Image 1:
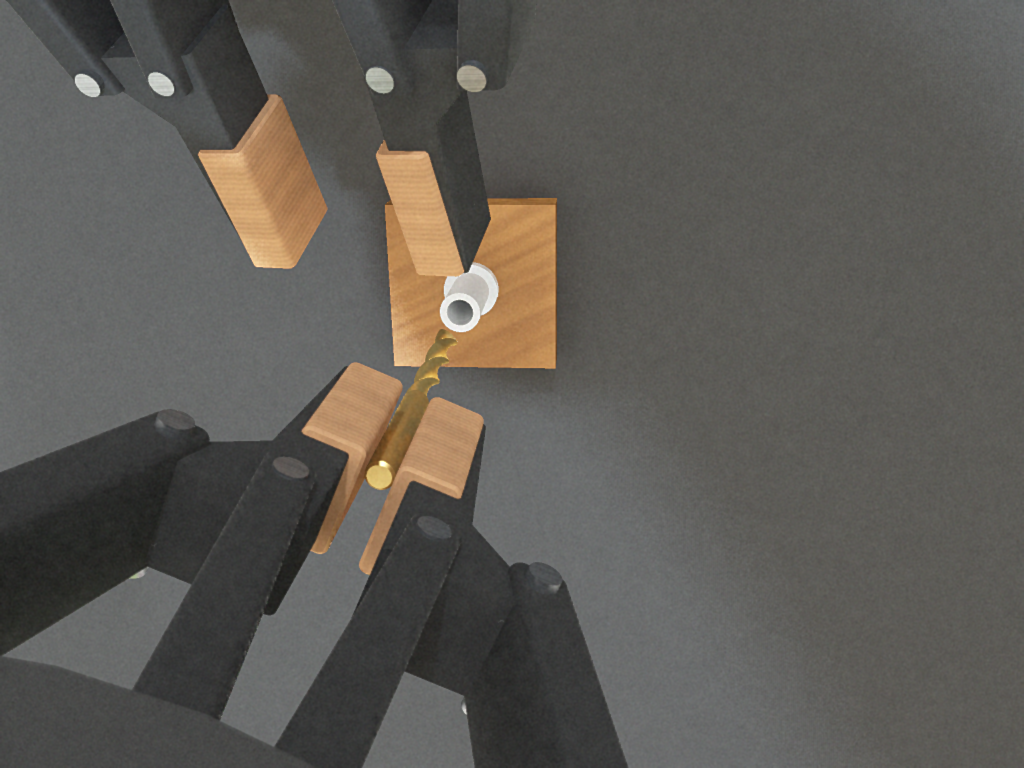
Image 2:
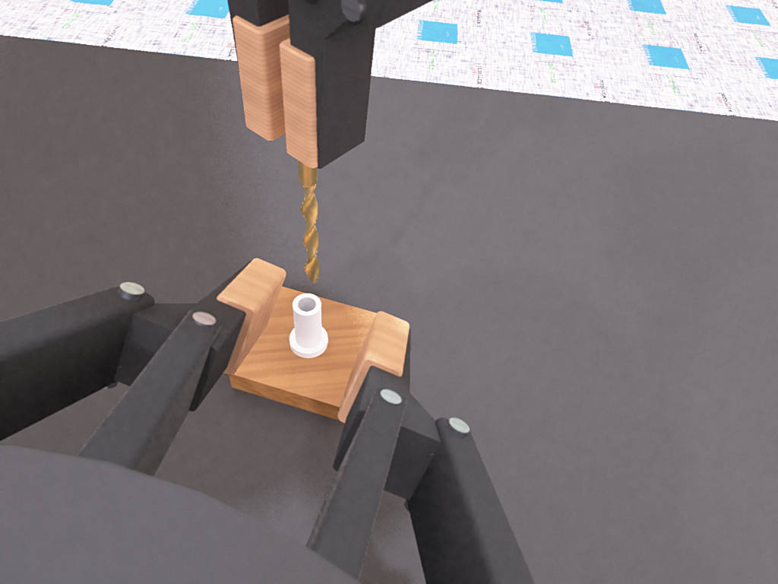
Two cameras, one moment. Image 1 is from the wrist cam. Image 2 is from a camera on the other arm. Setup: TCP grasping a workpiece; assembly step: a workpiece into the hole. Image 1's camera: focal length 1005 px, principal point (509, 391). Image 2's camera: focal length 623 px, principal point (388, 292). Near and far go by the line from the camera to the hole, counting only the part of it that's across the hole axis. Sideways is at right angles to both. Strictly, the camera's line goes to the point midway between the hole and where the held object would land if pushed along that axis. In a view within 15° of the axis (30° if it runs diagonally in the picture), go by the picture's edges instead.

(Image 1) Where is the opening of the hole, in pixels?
(460, 312)
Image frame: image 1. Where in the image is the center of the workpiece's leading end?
(448, 337)
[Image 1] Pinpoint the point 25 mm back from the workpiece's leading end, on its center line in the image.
(428, 376)
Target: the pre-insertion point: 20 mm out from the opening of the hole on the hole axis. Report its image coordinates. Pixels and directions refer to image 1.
(446, 339)
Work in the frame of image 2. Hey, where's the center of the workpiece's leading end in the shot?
(312, 277)
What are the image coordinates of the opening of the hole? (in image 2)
(306, 304)
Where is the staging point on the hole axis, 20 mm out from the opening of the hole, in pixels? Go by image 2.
(304, 262)
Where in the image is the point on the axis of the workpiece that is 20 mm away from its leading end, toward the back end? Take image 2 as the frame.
(310, 232)
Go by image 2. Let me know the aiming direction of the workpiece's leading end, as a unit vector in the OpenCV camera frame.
[-0.07, 0.64, 0.76]
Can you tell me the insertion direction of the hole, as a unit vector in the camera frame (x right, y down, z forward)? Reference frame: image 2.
[-0.07, 0.64, 0.76]
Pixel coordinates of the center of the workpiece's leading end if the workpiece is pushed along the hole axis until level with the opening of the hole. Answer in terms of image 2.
(313, 300)
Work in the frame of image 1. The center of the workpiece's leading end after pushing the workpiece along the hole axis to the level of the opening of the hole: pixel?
(455, 322)
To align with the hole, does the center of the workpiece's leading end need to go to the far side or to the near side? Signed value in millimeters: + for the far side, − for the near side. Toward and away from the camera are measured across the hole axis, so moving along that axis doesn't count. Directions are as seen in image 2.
-1.7
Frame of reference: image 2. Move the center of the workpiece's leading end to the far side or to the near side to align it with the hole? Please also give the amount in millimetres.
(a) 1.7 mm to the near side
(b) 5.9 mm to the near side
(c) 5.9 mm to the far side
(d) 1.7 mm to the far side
a
